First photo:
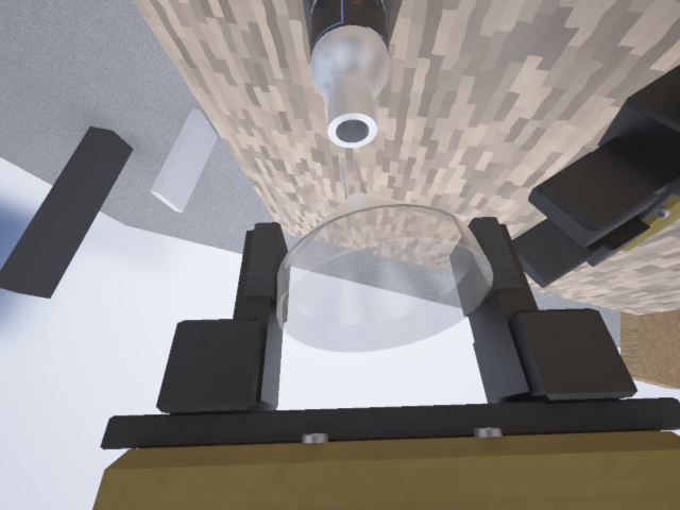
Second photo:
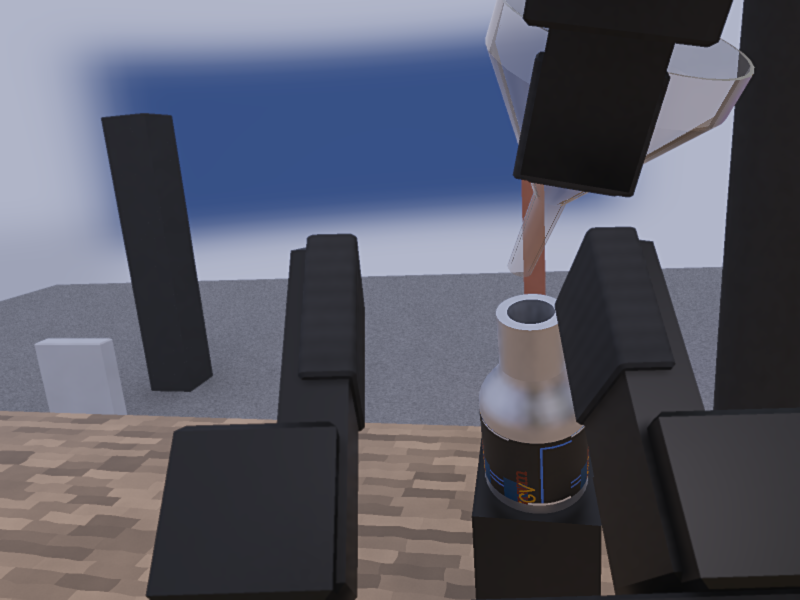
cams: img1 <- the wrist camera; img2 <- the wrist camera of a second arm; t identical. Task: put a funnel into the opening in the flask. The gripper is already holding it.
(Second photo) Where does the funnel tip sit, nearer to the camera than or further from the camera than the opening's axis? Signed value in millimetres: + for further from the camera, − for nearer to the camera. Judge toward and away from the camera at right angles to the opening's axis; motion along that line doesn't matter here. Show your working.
The second photo: tip at (519, 268), opening at (530, 311)
The first photo: tip at (348, 163), opening at (352, 131)
Let g be the gap along the axis, d the offset away from the second photo's camera, and s the offset to the right in the second photo
s ≈ -2.8 mm
In the second photo it looks 12.3 mm out along the axis: 0.85 g + 0.53 d = 12.3
In the first photo it looks -2.3 mm across the axis (right is positive): -1.0 d - 0.03 s = -2.3
Solving: g = 13.0 mm, d = 2.4 mm
Answer: 2.4

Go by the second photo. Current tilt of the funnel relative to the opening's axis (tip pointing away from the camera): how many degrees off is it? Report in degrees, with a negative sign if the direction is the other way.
9

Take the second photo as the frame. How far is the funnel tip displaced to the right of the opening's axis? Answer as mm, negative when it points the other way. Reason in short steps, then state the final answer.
Tip at (519, 268), opening at (530, 311)
Gap along the axis ≈ 13.1 mm
Pushed straight in, it lands at (520, 307)
Its miss has a component of 9.6 px to the left
Scale that way ≈ 3.42 px/mm
Offset = 9.6 / 3.42 = 2.8 mm
Answer: -2.8
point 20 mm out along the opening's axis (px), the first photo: (354, 173)
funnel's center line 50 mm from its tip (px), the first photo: (371, 257)
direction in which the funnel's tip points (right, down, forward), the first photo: [-0.12, -0.76, 0.64]
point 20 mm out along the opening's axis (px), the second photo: (528, 250)
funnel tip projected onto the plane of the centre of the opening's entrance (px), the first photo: (347, 136)
